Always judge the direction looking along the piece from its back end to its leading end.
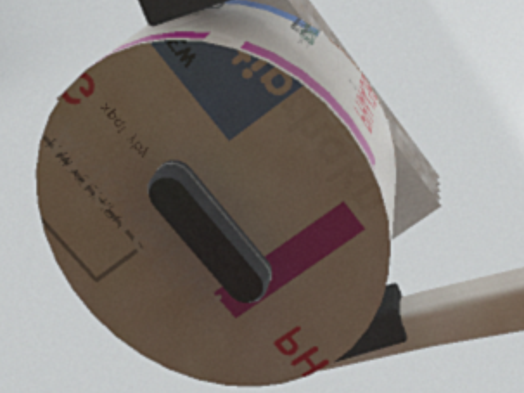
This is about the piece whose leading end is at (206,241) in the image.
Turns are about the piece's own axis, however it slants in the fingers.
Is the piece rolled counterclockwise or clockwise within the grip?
Clockwise
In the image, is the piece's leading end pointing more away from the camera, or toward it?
Toward
